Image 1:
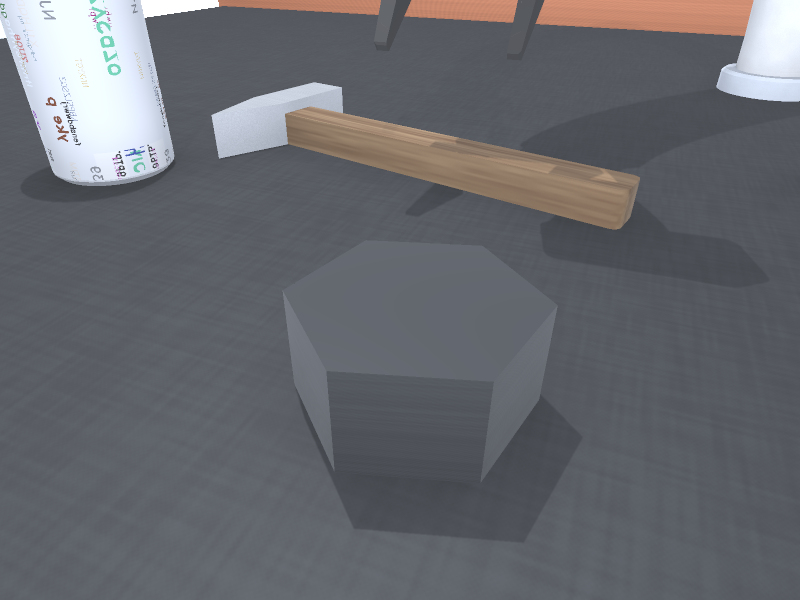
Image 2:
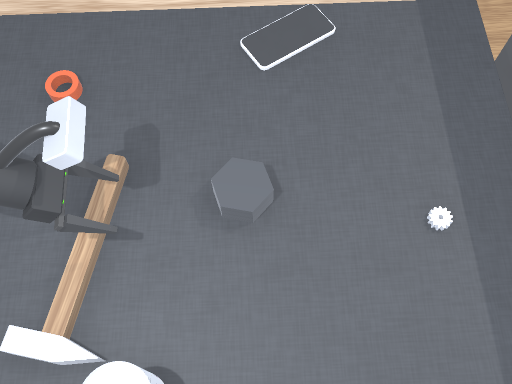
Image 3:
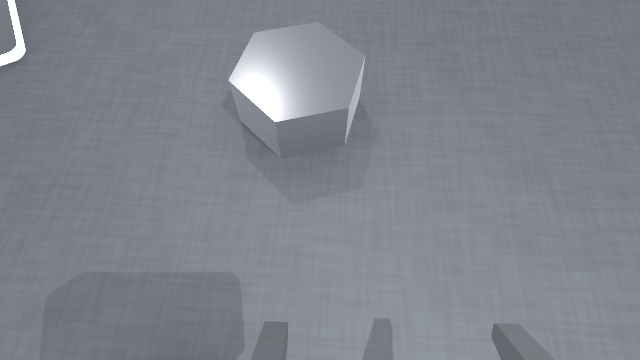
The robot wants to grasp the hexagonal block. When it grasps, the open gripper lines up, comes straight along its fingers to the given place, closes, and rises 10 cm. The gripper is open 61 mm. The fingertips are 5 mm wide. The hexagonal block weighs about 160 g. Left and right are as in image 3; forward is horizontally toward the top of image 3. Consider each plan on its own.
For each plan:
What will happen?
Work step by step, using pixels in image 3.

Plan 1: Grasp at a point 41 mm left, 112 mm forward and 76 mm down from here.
Open fingertips: [238, 148] and [336, 149]
Their height above the table: 8 mm
Way in: clear.
The fingers overlap it by 5 mm from their tips.
They meet a corner or a slope.
That's too steep for friction to hold.
Answer: It slips out as the fingers close.

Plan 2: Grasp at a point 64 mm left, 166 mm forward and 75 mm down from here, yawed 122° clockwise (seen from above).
Open fingertips: [230, 112] and [283, 56]
Their height above the table: 8 mm
Way in: clear.
The fingers overlap it by 11 mm from their tips.
They meet a corner or a slope.
That's too steep for friction to hold.
Answer: It slips out as the fingers close.
